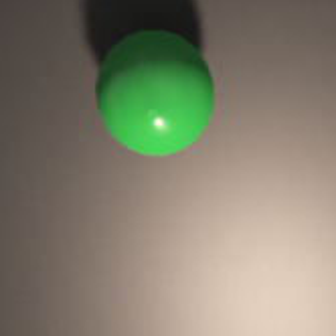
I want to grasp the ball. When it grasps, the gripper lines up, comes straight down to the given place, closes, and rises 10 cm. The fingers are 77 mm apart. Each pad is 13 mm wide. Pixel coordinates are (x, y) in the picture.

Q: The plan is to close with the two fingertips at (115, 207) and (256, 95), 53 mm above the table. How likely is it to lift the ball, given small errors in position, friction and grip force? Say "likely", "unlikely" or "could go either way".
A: unlikely
